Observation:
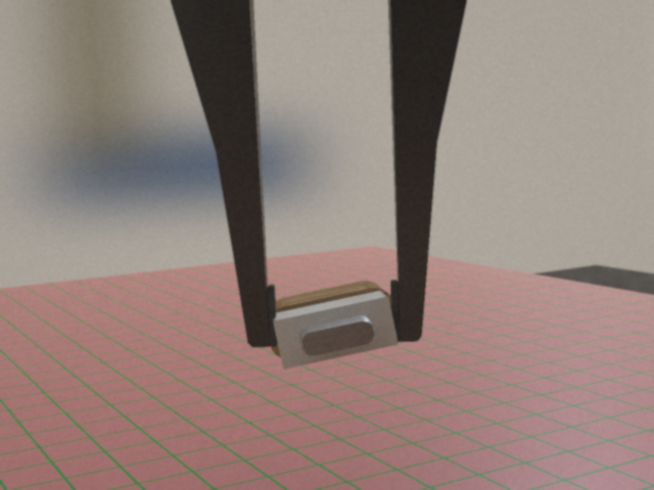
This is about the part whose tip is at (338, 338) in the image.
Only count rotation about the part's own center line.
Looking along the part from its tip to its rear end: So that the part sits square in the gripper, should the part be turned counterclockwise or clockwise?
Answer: Clockwise
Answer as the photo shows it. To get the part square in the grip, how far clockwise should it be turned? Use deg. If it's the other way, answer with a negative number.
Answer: +10
